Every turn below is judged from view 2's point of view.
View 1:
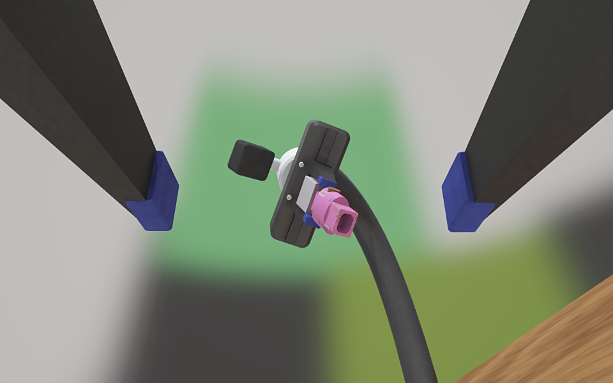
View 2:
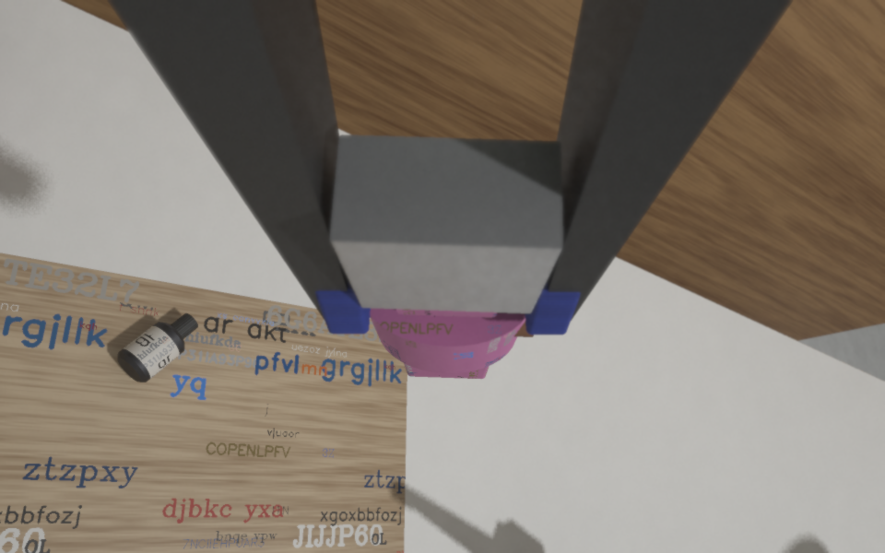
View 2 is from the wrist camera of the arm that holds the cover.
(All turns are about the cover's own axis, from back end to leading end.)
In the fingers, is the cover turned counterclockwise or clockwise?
clockwise

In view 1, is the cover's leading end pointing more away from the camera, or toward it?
toward
